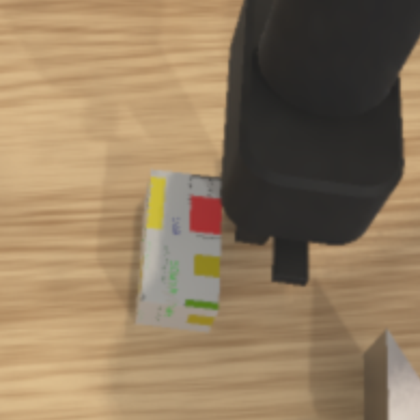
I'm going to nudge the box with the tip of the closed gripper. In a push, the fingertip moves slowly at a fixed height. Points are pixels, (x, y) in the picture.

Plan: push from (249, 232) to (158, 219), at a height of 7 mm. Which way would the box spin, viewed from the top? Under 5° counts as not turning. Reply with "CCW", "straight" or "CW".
CCW
